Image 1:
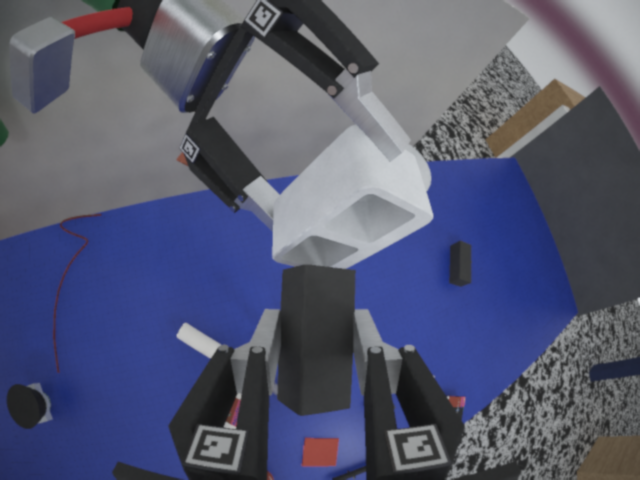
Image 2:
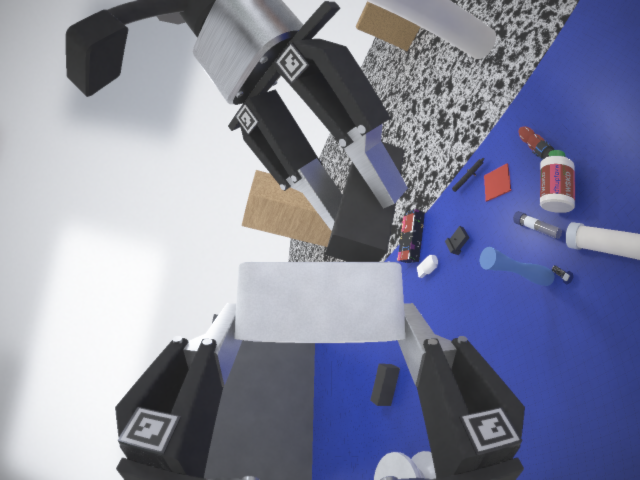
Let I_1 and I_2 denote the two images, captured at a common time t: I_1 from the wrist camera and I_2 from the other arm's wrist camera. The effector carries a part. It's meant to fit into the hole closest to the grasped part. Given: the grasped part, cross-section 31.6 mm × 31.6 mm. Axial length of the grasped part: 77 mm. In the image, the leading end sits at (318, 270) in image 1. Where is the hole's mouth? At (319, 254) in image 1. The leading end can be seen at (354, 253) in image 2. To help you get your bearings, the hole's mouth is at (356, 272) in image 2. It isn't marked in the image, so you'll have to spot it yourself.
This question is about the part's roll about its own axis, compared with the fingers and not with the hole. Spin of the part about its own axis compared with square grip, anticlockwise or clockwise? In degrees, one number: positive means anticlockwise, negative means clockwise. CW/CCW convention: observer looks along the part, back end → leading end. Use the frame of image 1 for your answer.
-29
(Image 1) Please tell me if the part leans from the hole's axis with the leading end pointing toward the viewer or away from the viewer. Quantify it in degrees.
15° toward
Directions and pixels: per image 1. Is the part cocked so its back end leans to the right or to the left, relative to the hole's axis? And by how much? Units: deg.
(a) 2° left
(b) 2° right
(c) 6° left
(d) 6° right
c
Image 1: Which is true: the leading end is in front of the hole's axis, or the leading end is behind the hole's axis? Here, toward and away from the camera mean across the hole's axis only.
in front
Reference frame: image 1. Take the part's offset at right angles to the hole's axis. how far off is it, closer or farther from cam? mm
closer, 2.0 mm
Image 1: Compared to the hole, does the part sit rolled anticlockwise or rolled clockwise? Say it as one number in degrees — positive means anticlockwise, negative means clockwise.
7
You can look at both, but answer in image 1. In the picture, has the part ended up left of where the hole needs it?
Yes
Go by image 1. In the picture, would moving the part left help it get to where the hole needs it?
No
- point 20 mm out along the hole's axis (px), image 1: (321, 286)
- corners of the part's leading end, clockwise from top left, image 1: (281, 269), (305, 264), (357, 270), (327, 274)
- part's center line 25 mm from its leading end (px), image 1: (316, 314)
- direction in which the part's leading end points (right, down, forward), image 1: [0.04, -0.97, 0.22]
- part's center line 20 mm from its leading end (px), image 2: (361, 224)
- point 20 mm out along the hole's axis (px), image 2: (354, 239)
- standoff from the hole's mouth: 10.8 mm
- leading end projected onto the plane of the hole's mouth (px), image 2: (355, 271)
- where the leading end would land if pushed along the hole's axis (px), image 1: (317, 252)
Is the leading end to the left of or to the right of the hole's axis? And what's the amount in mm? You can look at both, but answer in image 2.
0.6 mm left
